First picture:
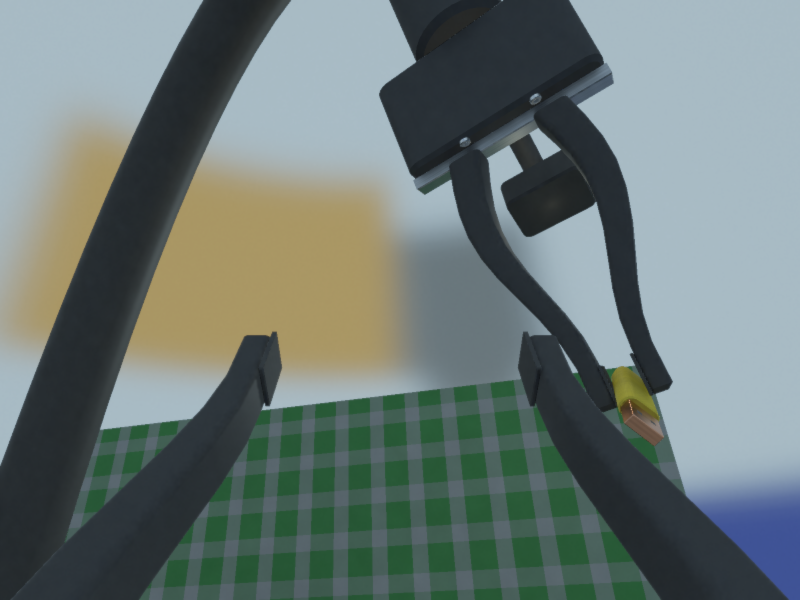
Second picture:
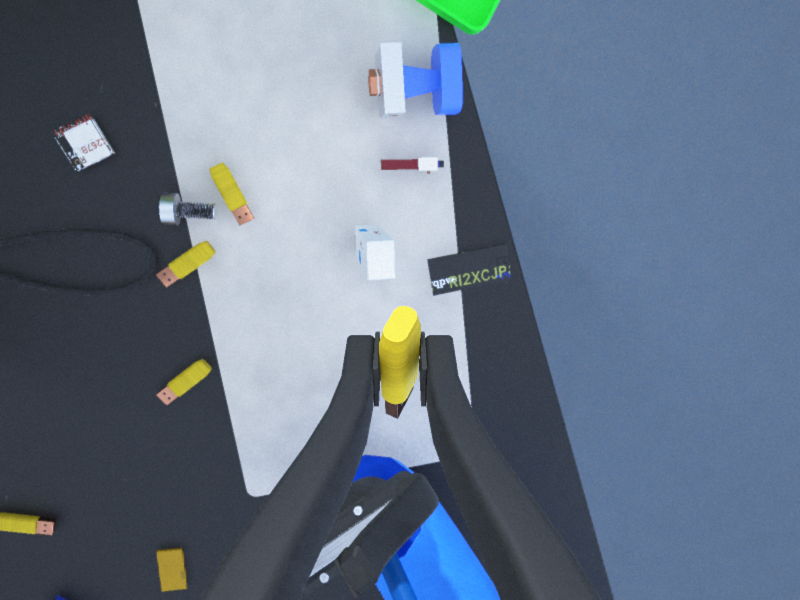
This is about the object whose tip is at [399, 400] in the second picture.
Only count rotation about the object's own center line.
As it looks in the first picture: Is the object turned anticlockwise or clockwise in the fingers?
anticlockwise
